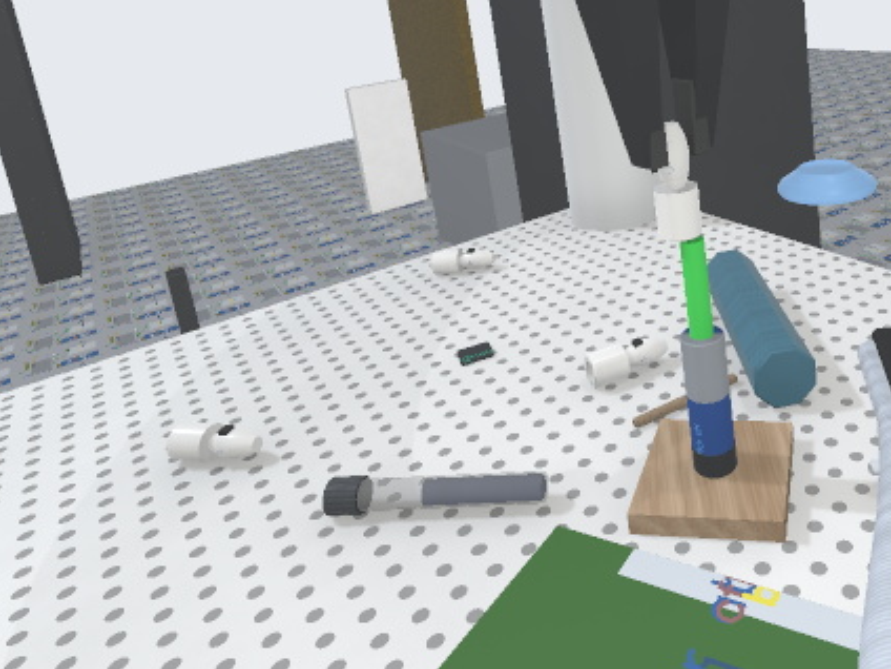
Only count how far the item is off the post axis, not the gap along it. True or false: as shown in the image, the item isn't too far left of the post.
False

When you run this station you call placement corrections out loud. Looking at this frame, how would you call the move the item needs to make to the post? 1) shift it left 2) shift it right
2

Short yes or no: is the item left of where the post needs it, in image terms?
Yes
